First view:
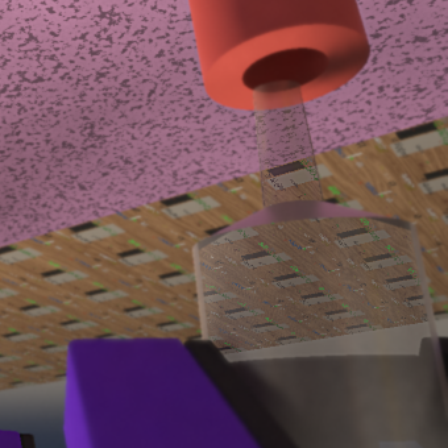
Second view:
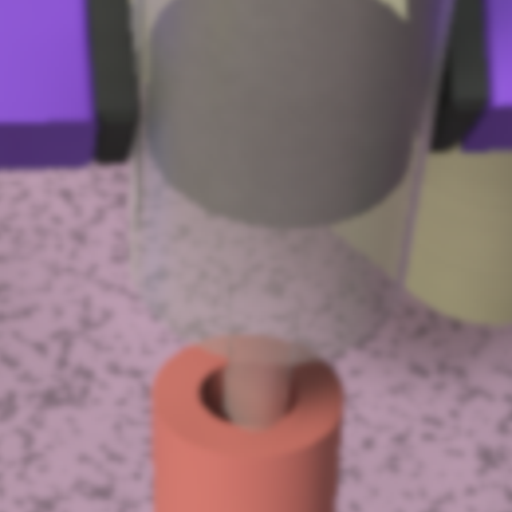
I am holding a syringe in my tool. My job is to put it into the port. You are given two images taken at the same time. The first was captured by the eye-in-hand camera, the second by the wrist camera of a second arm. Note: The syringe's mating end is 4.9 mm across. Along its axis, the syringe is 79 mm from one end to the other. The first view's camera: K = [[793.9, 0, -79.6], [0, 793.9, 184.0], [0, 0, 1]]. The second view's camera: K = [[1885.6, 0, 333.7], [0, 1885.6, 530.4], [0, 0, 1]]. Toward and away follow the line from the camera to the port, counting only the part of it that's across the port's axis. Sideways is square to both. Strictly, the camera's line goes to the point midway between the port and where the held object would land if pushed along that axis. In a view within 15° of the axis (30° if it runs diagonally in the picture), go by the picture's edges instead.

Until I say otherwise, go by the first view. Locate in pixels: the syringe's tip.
[275, 89]

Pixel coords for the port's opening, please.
[284, 70]

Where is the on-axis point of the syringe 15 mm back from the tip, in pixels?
[300, 251]

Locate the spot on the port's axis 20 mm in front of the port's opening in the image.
[336, 287]

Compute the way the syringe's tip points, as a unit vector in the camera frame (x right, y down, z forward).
[-0.01, -0.96, 0.28]

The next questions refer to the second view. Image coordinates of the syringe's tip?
[255, 410]

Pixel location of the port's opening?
[248, 393]

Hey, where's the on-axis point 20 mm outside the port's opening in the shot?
[256, 145]

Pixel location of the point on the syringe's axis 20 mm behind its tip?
[275, 191]

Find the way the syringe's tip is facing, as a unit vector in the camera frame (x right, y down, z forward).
[-0.09, 0.61, 0.79]

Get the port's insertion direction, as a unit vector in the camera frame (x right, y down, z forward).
[-0.06, 0.72, 0.69]

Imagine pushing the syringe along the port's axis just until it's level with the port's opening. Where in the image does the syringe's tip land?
[255, 414]

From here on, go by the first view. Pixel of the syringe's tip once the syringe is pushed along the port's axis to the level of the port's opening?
[275, 85]

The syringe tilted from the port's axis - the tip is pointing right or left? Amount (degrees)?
4° right

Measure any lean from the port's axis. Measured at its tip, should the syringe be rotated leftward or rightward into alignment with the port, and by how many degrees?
Leftward, 4°

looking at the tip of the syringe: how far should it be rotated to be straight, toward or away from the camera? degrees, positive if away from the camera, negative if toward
+8°

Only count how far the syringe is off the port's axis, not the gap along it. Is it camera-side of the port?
No.

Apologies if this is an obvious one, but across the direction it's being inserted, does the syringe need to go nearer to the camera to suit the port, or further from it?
nearer

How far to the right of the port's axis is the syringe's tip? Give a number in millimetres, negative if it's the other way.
-1.0

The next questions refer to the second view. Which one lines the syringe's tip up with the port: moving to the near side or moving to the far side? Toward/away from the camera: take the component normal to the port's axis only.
far side
